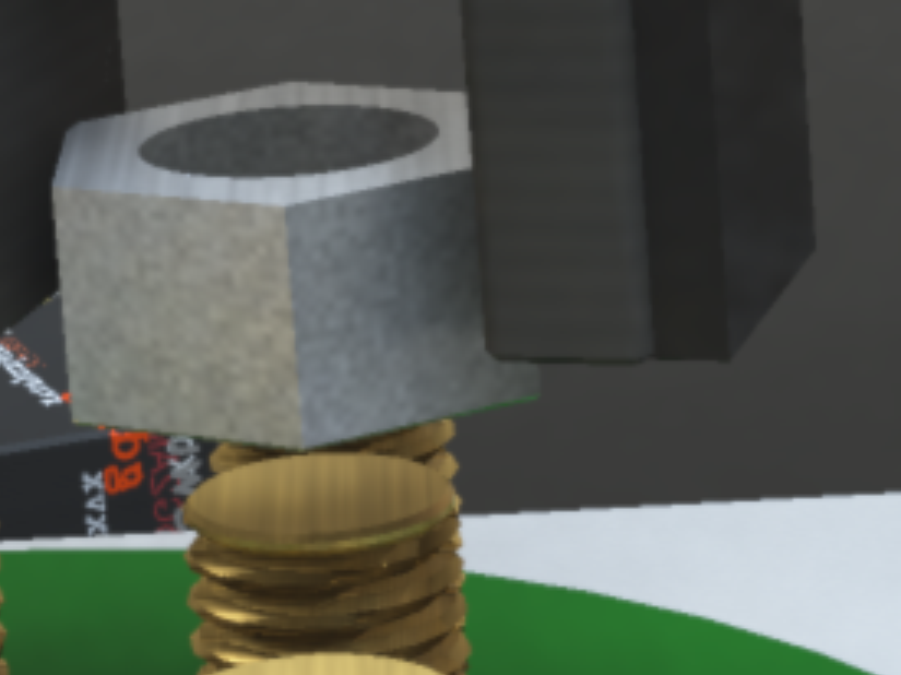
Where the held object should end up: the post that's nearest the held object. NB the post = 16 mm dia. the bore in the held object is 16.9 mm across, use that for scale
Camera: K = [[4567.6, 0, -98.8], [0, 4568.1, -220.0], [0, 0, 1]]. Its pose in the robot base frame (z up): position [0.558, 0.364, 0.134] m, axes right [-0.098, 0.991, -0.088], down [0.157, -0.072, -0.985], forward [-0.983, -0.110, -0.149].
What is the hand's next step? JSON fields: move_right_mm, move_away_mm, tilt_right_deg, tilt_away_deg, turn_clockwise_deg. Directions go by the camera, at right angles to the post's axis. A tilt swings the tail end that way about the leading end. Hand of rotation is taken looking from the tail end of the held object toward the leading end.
{"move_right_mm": 0.2, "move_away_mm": 0.0, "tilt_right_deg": 0, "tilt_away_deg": 0, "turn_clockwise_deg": 0}
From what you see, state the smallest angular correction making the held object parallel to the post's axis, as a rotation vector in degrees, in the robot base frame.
[0, 0, 0]
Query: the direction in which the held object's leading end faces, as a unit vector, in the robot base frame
[0.00, 0.00, -1.00]
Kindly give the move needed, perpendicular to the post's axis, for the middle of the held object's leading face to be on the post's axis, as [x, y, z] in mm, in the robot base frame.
[0.0, 0.2, 0.0]
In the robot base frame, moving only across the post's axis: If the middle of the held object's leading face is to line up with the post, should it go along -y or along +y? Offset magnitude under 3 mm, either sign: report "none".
none
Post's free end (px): [318, 492]
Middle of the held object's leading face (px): [306, 374]
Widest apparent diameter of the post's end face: 255 px
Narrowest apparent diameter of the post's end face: 78 px
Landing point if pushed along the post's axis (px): [315, 492]
